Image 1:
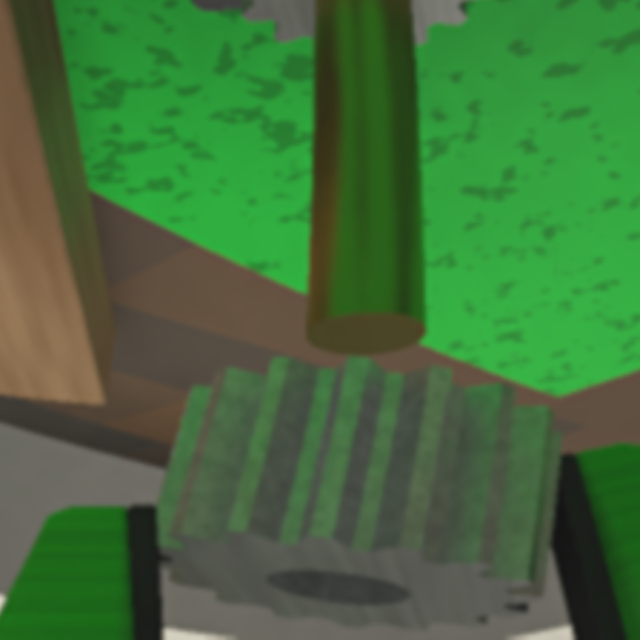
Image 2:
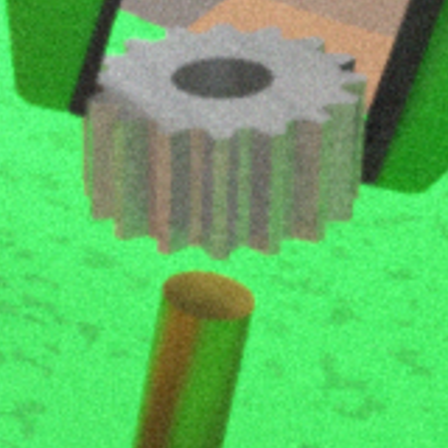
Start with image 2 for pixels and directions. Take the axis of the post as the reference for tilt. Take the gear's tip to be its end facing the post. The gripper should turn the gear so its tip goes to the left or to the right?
So the tip goes to the left.
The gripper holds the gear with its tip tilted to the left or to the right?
The tip is tilted to the right.
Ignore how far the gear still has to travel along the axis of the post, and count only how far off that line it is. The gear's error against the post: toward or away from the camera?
Away
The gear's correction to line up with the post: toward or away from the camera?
Toward
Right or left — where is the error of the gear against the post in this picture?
Left
